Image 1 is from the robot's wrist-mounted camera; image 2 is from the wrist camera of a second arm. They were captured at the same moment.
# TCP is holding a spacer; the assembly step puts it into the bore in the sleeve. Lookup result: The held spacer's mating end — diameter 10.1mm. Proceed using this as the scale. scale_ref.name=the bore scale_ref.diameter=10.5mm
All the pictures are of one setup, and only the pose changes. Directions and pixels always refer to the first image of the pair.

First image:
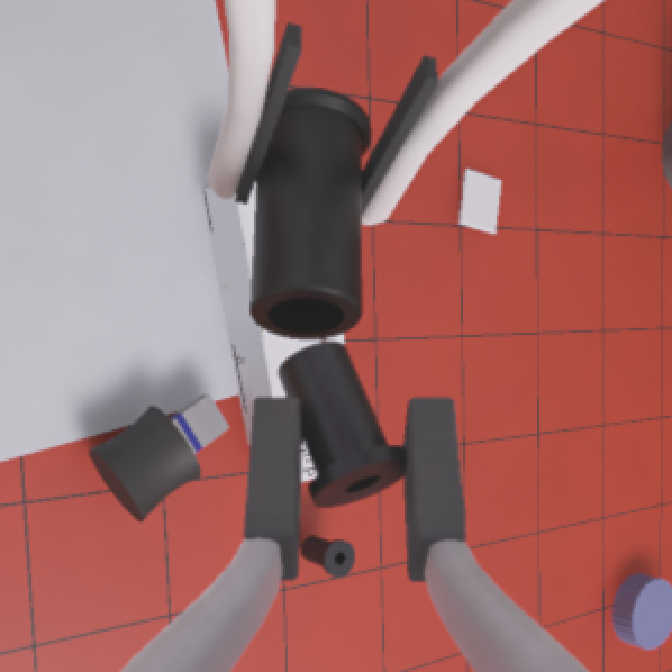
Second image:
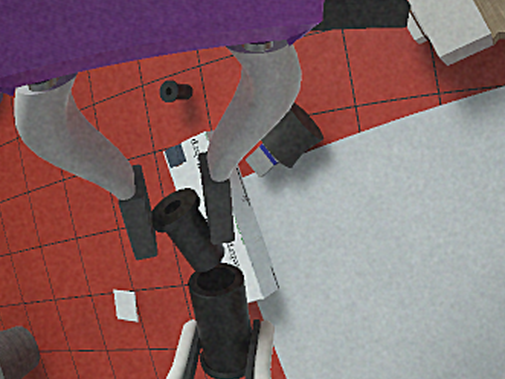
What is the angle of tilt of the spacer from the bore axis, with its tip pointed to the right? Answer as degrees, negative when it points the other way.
-21
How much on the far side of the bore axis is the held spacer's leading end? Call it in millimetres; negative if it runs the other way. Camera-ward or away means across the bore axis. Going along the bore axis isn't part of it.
+2.0
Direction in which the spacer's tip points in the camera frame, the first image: [-0.35, -0.86, 0.37]

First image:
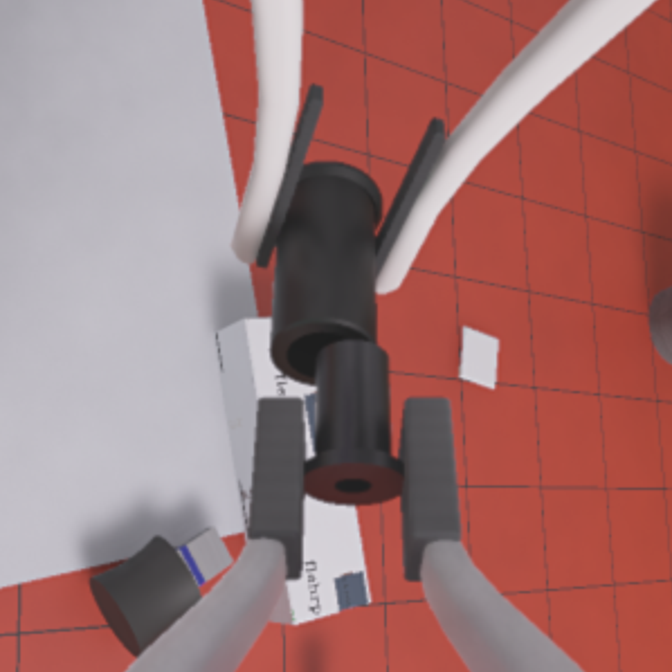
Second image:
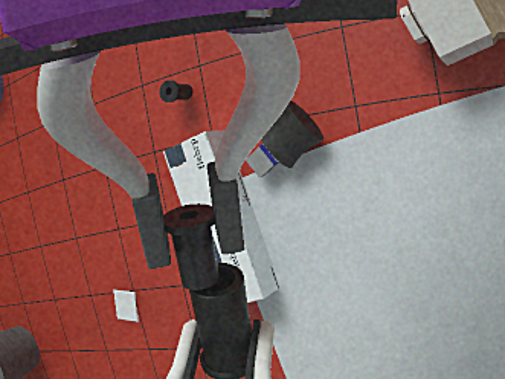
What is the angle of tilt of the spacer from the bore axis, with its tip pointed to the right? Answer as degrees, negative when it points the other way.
0
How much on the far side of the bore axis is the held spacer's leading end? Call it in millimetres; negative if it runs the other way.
-1.8
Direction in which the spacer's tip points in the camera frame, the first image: [0.02, -0.88, 0.47]

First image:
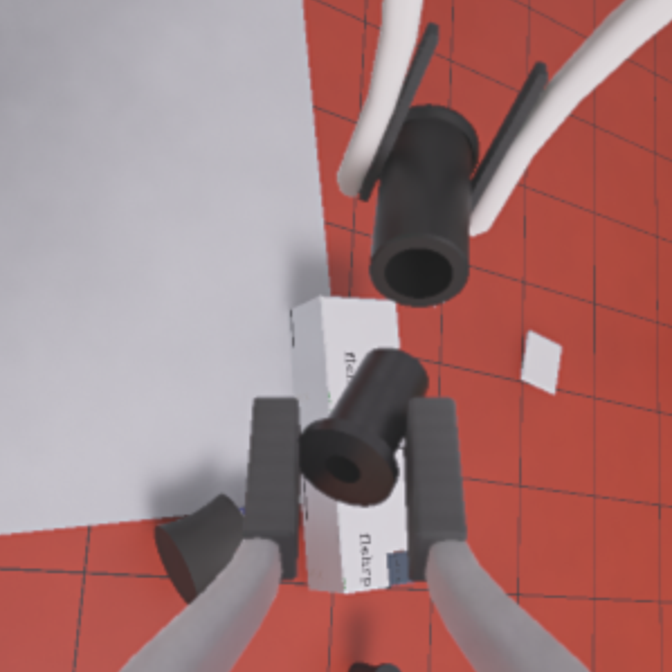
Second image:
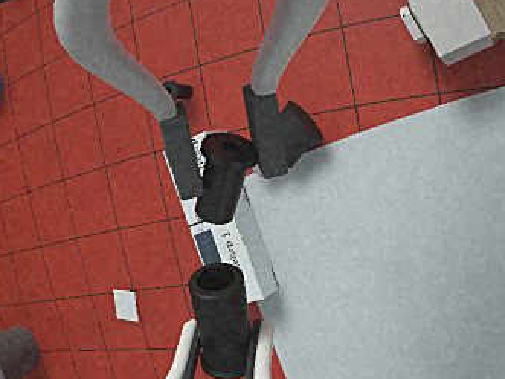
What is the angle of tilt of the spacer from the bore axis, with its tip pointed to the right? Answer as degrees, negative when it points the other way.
+17
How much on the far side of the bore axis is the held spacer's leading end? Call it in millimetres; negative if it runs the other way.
+0.4
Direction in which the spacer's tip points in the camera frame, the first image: [0.41, -0.66, 0.63]

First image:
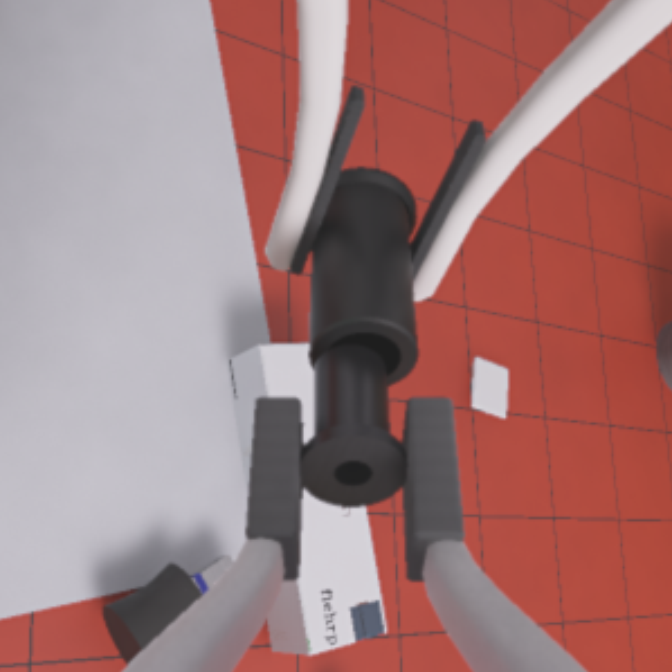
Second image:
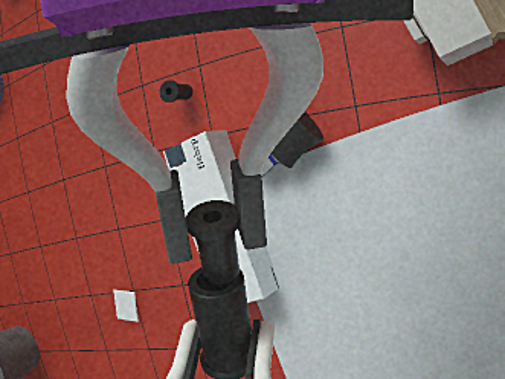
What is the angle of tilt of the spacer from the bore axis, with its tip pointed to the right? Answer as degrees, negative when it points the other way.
-1
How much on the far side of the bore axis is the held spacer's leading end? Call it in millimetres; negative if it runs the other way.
+1.7
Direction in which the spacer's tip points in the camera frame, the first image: [0.01, -0.71, 0.70]
